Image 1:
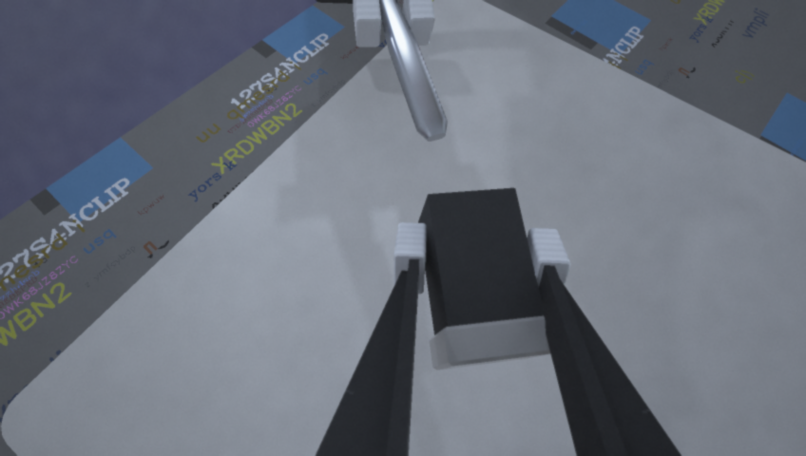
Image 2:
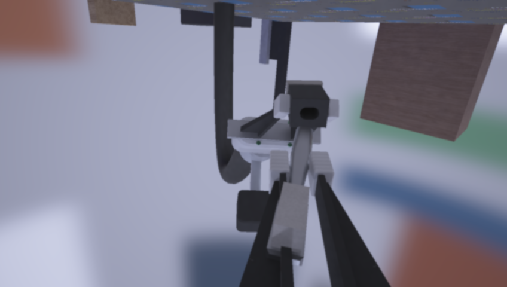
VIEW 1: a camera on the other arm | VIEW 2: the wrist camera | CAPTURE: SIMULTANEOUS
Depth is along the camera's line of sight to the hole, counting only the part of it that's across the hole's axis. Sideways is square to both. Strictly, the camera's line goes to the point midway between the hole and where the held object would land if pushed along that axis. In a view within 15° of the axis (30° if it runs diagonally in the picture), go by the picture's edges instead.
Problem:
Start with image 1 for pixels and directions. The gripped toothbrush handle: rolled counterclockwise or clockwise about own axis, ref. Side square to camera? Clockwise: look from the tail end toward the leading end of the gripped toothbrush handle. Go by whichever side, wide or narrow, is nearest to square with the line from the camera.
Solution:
counterclockwise

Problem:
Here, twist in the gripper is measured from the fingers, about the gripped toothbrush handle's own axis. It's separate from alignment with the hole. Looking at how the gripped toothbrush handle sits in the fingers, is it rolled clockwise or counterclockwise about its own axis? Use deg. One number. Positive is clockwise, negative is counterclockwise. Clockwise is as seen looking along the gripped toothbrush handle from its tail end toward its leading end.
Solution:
+4

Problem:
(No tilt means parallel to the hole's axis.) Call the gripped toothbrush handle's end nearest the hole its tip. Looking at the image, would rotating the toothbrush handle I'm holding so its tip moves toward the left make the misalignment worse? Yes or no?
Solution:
No

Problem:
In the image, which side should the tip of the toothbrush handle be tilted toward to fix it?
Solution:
Left

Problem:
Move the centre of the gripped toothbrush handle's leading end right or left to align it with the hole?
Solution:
right

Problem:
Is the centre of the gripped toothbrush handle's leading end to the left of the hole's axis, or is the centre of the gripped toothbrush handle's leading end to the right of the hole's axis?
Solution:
left

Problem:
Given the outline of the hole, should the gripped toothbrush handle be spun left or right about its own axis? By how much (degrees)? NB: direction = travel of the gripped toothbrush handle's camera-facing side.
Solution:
right, 4°

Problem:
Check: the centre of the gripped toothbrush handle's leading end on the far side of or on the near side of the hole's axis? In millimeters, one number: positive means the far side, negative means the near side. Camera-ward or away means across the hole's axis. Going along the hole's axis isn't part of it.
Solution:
-3

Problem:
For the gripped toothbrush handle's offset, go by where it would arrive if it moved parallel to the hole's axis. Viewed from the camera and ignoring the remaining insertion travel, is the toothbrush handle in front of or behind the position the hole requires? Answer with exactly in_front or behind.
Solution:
in_front

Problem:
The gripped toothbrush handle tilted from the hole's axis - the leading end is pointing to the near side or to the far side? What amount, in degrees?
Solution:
far side, 3°

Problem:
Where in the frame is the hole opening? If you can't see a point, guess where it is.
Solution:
[463, 204]

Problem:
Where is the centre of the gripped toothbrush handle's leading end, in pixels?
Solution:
[436, 137]

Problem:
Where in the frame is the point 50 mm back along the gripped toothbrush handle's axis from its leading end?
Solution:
[391, 14]

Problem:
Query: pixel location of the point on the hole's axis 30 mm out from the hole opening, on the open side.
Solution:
[447, 119]

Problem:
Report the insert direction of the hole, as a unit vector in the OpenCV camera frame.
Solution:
[0.12, 0.93, -0.34]

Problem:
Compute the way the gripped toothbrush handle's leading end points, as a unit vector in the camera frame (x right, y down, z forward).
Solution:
[0.29, 0.91, -0.30]

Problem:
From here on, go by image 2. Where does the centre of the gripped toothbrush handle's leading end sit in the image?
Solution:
[305, 128]

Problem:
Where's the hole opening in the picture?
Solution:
[309, 113]

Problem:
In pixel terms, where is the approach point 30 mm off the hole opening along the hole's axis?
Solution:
[315, 131]

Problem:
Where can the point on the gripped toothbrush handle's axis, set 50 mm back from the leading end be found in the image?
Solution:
[297, 173]

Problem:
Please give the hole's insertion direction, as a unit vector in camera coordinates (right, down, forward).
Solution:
[0.06, -0.44, 0.89]

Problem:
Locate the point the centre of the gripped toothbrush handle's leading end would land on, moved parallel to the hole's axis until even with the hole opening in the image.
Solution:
[301, 115]

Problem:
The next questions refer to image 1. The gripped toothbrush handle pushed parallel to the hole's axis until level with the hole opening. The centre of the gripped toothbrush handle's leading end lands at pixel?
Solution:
[447, 204]

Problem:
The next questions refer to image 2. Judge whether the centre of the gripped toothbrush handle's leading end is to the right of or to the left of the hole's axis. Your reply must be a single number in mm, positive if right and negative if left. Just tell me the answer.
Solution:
-5

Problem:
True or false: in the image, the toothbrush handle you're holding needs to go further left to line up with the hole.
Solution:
False

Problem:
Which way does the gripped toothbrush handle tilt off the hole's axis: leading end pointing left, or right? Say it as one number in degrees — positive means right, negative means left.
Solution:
+9

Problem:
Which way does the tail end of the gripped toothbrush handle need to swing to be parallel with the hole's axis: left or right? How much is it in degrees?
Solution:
right, 9°
